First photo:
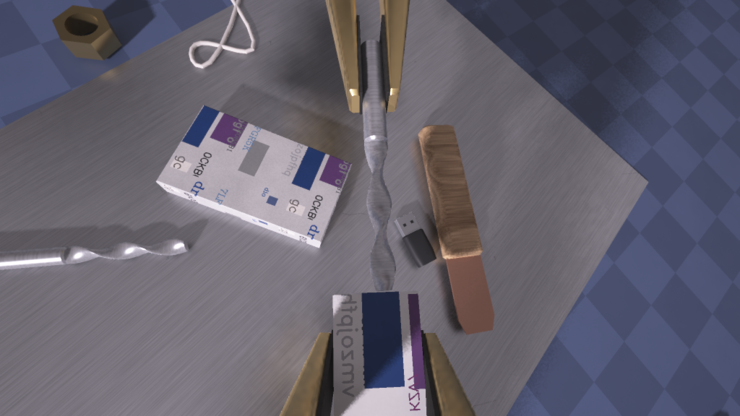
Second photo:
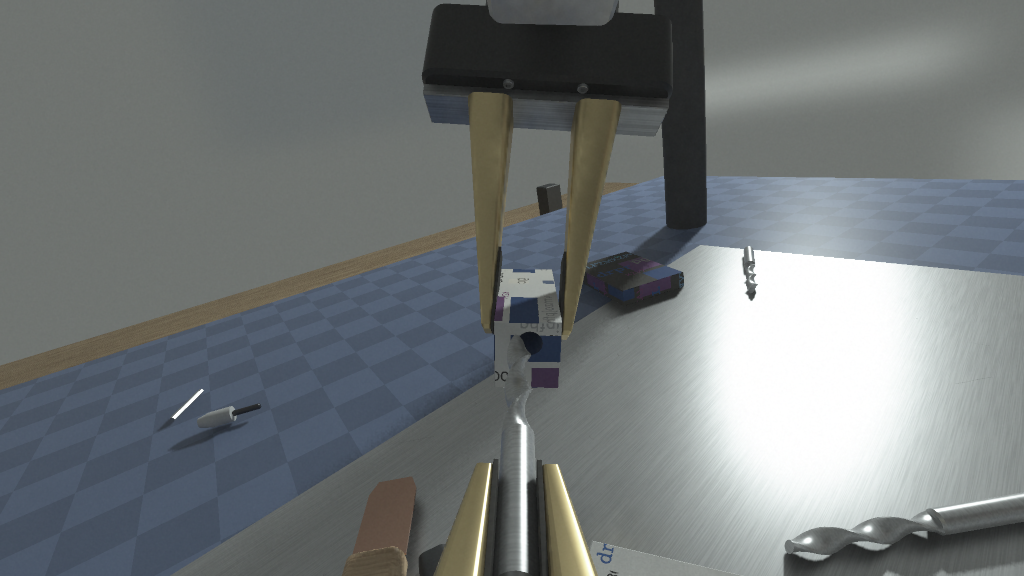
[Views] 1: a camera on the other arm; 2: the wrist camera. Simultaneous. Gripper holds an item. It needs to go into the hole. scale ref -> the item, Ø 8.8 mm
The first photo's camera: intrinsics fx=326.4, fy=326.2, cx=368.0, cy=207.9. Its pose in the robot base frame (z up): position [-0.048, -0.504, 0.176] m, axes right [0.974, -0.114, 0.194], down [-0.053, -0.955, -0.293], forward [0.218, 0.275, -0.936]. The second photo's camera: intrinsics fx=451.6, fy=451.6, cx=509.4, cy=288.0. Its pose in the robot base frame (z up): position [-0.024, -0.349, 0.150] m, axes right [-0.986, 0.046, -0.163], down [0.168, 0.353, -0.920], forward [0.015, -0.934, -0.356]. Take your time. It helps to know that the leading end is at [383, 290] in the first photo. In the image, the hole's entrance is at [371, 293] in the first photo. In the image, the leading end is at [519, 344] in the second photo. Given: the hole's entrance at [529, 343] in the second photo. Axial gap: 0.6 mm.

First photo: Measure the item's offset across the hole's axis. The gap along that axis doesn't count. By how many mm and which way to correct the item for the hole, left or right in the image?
4.1 mm left

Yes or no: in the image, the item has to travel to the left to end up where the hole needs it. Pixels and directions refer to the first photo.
Yes

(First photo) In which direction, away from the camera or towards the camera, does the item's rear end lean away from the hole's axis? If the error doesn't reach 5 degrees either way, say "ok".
ok

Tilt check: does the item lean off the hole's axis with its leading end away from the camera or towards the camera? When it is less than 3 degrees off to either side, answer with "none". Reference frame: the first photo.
none
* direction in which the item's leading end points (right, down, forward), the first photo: [0.04, 0.96, -0.27]
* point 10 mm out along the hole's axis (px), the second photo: [530, 356]
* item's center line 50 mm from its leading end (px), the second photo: [518, 428]
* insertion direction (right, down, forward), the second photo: [0.03, -0.34, 0.94]
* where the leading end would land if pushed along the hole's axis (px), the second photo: [519, 343]
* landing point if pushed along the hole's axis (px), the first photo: [384, 292]
